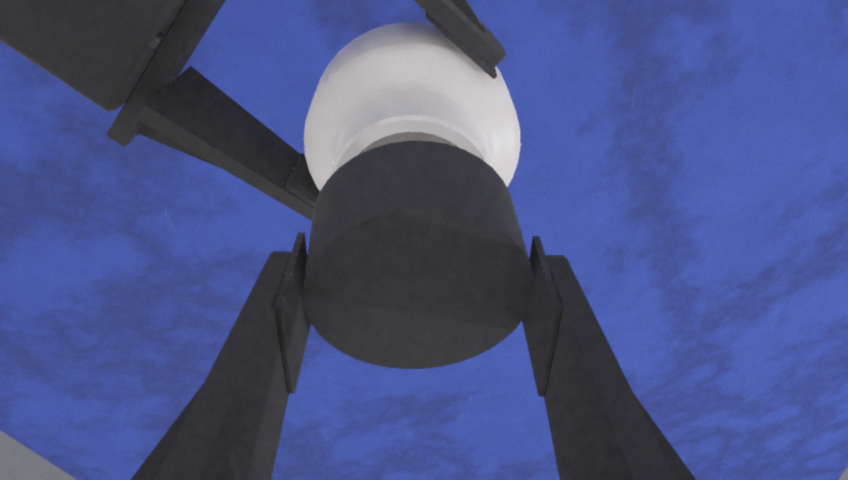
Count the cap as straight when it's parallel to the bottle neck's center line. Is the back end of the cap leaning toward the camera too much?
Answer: No
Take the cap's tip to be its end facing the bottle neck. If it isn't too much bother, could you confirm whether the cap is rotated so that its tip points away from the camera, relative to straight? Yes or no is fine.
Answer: No
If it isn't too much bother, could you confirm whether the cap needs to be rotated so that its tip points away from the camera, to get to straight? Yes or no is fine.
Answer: Yes
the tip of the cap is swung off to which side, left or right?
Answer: left
